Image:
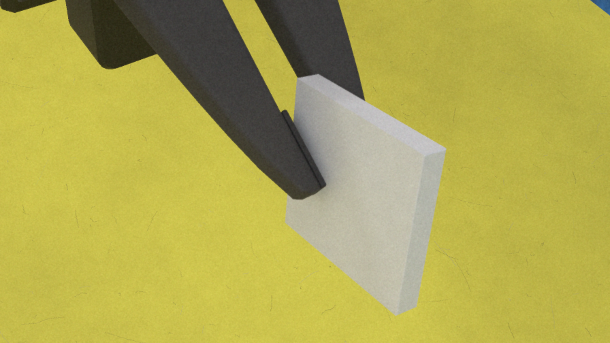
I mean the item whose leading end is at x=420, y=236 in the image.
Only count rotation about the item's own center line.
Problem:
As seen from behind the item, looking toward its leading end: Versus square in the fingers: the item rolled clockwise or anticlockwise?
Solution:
Anticlockwise
